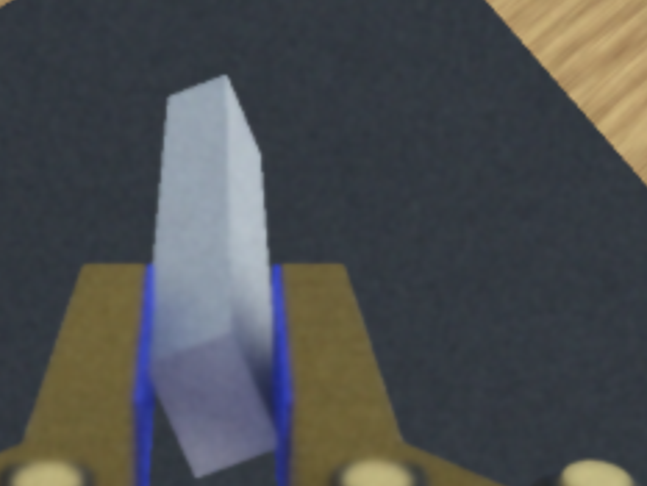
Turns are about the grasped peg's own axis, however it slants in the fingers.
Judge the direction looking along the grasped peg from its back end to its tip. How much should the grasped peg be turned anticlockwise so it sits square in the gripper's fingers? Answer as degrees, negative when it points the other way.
-22
